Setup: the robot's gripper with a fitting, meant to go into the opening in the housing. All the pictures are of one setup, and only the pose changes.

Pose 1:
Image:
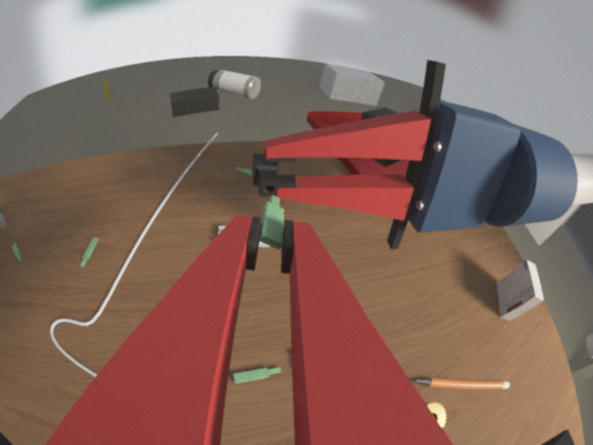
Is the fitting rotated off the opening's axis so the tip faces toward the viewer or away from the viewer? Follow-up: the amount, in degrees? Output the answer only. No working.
Away, 15°
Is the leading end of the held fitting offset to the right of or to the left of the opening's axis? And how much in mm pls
Right, 1.2 mm
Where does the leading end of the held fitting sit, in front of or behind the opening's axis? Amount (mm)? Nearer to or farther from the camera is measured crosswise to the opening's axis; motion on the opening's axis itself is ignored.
Behind, 0.6 mm
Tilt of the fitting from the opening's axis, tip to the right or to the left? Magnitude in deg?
Right, 8°
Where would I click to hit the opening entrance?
[269, 188]

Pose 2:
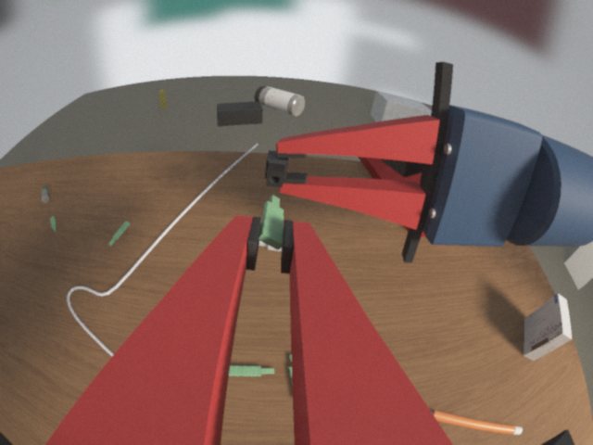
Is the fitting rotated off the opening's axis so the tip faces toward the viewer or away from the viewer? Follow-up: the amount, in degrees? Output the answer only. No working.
Away, 7°
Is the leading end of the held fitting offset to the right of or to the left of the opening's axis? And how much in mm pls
Right, 1.0 mm
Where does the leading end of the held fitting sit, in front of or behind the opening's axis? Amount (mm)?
Behind, 1.3 mm
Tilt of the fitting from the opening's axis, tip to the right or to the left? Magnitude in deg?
0°
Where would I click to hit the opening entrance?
[275, 179]

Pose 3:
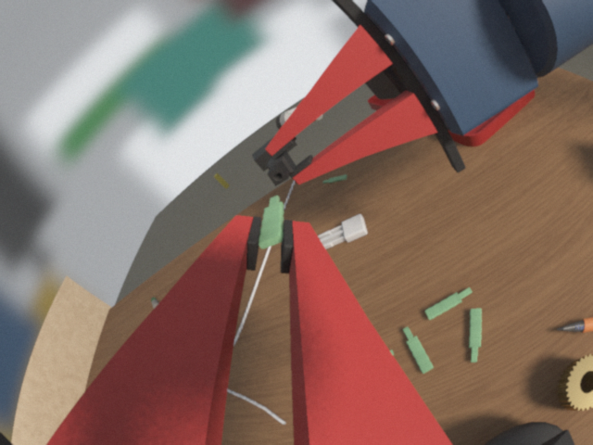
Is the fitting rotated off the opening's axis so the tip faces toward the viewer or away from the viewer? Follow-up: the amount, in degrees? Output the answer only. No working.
Away, 5°
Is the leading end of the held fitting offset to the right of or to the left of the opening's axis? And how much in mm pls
Right, 1.8 mm
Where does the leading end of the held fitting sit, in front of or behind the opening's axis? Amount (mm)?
Behind, 0.1 mm
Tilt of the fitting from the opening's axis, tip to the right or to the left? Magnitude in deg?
Left, 4°
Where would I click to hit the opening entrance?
[277, 176]

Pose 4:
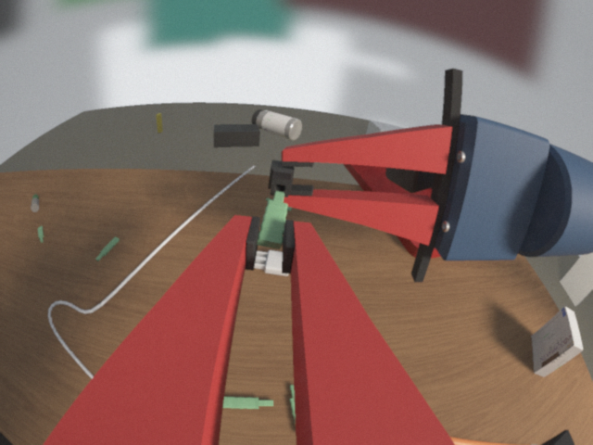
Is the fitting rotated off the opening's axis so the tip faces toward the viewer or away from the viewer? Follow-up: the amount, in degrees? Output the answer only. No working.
Toward, 5°
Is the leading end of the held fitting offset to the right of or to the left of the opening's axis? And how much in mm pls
Left, 0.1 mm
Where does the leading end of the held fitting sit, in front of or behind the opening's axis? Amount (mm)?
Behind, 1.1 mm
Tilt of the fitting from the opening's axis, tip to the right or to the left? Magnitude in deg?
Right, 4°
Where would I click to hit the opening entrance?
[280, 187]

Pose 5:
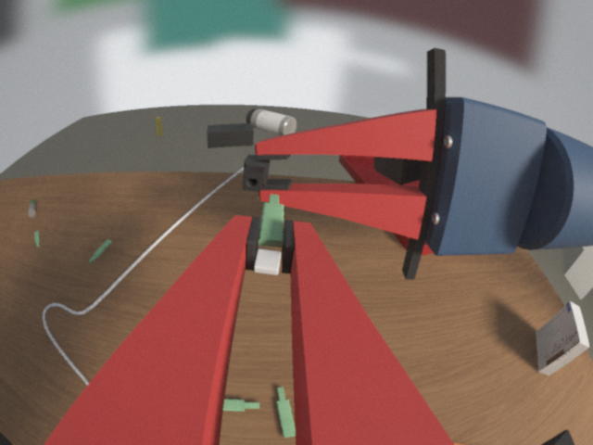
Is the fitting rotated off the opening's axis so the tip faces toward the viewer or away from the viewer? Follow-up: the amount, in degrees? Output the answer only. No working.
Toward, 2°
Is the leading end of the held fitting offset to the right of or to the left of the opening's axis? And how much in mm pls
Right, 9.7 mm
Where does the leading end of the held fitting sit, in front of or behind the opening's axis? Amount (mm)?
Behind, 3.5 mm
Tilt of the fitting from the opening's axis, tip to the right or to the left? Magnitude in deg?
Left, 1°
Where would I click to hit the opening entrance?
[252, 181]

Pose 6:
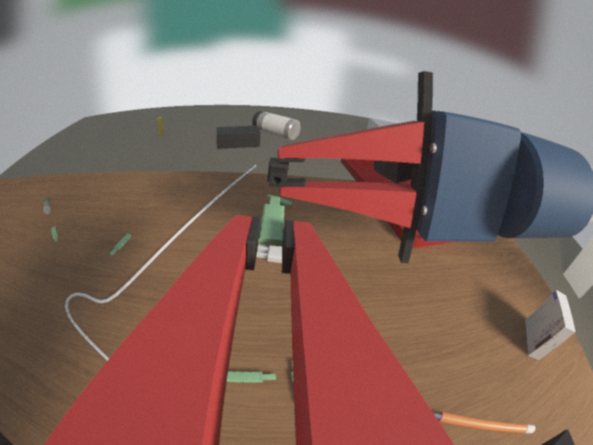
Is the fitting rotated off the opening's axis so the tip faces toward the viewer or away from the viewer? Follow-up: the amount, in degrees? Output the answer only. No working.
0°
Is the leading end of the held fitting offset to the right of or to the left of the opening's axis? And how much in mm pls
0.0 mm
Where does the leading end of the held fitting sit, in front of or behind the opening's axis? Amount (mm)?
0.0 mm
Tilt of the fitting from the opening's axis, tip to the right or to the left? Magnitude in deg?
0°
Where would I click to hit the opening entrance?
[277, 179]

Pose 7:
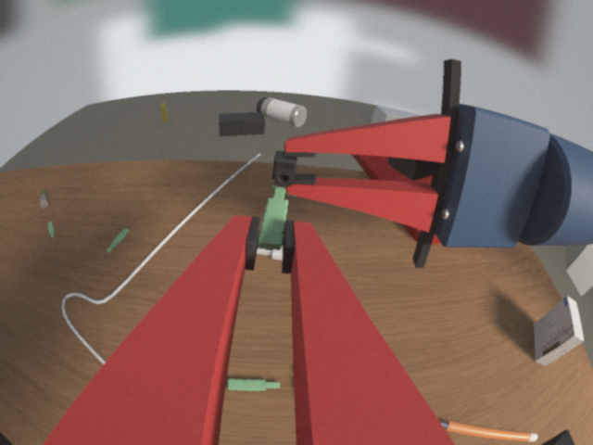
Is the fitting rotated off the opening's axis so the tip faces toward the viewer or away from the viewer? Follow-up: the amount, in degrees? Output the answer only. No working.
Toward, 7°
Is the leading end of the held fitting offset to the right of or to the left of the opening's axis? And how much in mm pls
Left, 0.9 mm
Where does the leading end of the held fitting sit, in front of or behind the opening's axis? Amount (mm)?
Behind, 1.0 mm
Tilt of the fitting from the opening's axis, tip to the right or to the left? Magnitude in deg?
Right, 3°
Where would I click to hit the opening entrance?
[283, 178]
